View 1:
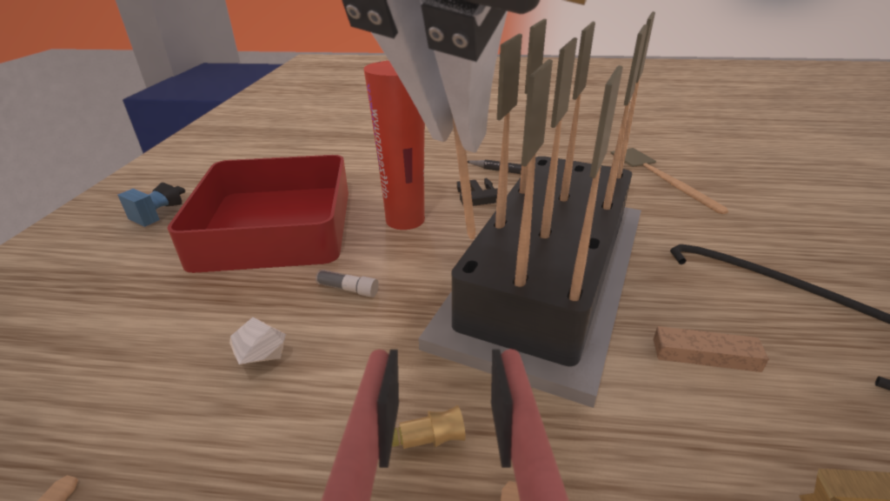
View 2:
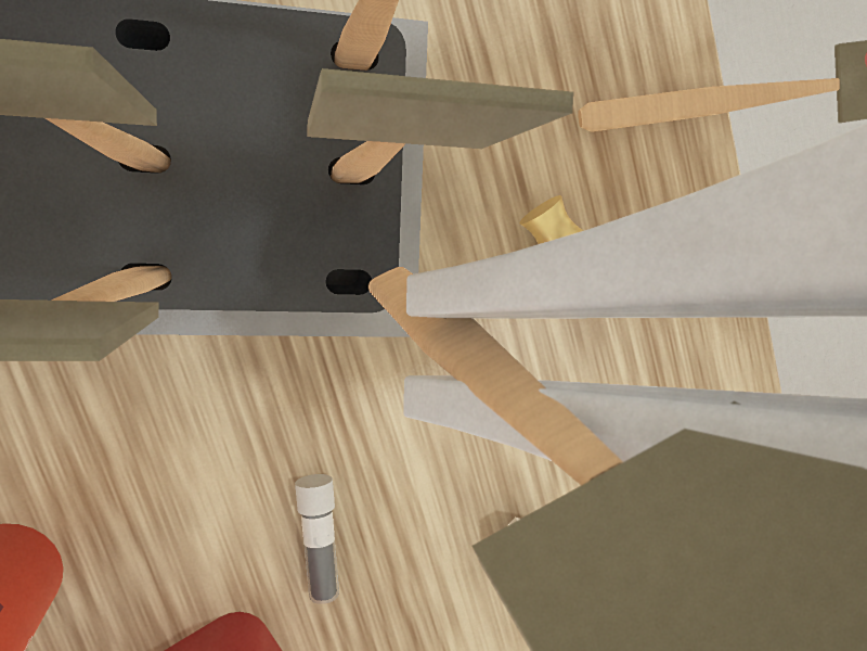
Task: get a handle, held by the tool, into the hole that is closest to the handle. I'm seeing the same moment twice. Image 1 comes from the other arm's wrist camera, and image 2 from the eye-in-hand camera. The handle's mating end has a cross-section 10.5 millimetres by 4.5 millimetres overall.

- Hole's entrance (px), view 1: [470, 266]
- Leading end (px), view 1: [471, 236]
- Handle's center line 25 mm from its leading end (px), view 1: [466, 195]
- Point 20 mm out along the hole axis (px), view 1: [470, 237]
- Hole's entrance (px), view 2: [349, 282]
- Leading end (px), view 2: [385, 278]
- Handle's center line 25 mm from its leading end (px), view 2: [409, 299]
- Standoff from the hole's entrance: 25.5 mm
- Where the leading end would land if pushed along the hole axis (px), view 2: [372, 272]
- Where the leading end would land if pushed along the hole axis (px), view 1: [470, 274]

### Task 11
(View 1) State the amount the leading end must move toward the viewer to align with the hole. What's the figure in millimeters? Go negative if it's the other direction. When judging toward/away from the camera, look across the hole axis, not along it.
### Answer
-7.0

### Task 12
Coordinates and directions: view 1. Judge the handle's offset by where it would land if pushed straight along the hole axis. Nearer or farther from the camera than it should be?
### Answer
nearer

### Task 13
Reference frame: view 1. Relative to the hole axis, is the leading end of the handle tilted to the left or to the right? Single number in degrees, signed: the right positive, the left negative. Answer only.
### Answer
+7

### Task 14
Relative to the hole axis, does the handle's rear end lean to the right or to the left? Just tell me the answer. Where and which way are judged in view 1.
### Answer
Left

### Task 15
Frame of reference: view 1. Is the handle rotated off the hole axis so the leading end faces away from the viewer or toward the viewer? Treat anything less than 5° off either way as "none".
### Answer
none

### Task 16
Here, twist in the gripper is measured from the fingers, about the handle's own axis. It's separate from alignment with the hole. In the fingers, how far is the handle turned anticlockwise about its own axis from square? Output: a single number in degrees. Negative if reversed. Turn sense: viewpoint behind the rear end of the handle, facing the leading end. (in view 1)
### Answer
+29

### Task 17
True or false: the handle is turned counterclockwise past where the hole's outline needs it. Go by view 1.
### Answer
True

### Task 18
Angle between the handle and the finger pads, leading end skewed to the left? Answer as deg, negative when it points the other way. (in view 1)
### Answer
-15

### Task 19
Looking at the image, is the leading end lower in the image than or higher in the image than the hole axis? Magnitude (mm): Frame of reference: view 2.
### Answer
2.7 mm higher

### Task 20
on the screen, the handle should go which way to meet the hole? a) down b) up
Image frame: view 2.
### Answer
a

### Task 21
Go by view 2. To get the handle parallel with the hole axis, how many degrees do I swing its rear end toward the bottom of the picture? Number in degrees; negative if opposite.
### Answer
-7
